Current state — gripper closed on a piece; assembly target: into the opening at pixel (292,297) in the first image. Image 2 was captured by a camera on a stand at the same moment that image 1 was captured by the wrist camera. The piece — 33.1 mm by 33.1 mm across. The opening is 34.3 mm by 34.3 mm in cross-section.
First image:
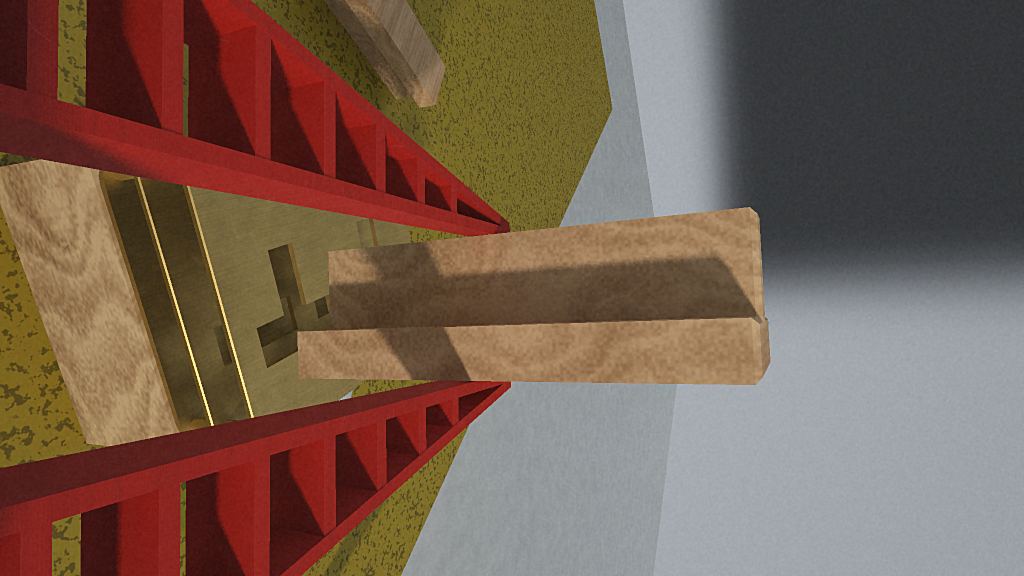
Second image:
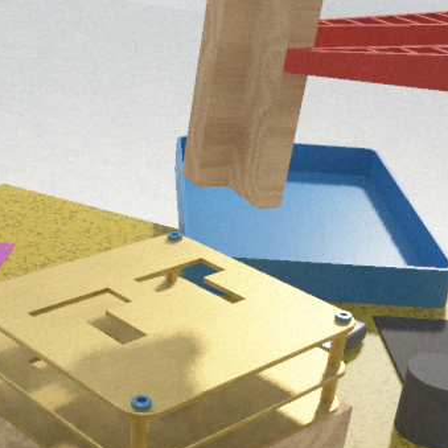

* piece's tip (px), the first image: [338, 312]
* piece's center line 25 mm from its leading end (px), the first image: [412, 308]
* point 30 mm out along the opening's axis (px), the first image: [369, 295]
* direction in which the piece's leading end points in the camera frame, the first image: [-0.90, 0.05, 0.43]
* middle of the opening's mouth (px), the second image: [201, 285]
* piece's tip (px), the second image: [244, 191]
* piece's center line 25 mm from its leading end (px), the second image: [257, 119]
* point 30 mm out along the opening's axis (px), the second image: [209, 204]
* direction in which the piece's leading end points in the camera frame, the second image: [-0.12, 0.84, 0.53]
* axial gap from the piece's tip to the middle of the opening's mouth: 31.3 mm
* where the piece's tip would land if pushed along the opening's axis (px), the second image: [233, 274]
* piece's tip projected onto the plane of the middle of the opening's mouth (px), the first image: [254, 313]
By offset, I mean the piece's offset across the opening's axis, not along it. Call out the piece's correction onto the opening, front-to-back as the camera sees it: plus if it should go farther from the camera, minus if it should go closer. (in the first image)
+15.9 mm
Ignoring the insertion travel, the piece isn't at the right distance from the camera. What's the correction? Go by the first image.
Move it farther from the camera.
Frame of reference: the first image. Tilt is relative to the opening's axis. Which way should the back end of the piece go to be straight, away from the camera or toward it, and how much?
Away from the camera, 2.8 degrees.
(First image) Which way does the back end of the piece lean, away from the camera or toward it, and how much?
Toward the camera, 2.8 degrees.
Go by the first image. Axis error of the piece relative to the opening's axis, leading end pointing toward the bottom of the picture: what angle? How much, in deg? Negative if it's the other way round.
1.4
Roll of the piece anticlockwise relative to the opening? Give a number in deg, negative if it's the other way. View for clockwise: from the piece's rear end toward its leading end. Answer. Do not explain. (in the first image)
-18.2
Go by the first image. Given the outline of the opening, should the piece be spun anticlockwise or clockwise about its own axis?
anticlockwise
